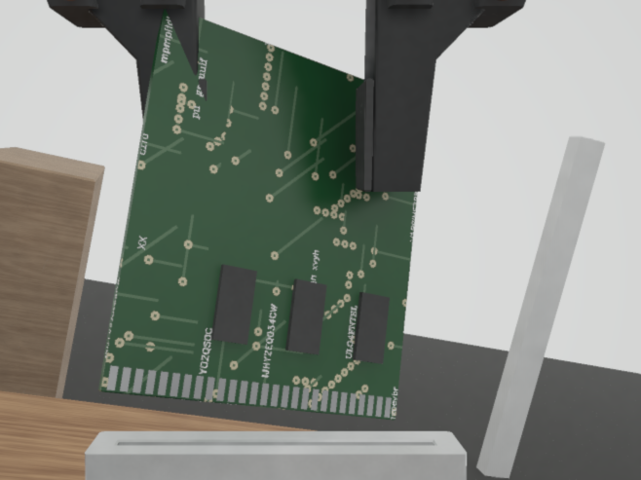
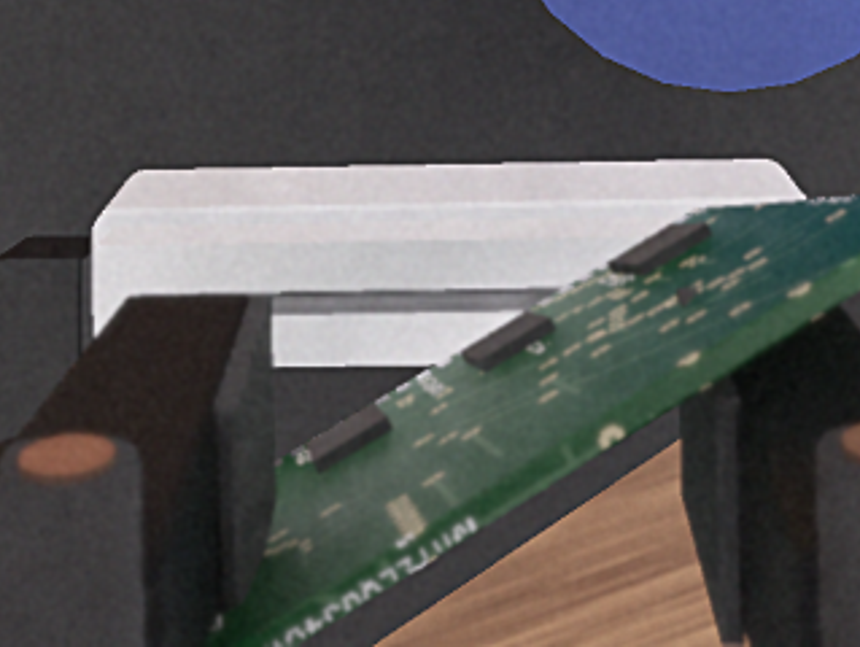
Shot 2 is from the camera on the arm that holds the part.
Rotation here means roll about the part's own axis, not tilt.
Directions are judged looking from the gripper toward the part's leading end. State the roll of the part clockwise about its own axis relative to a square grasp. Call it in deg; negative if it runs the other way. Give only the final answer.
-28
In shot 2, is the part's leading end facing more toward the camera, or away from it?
Away
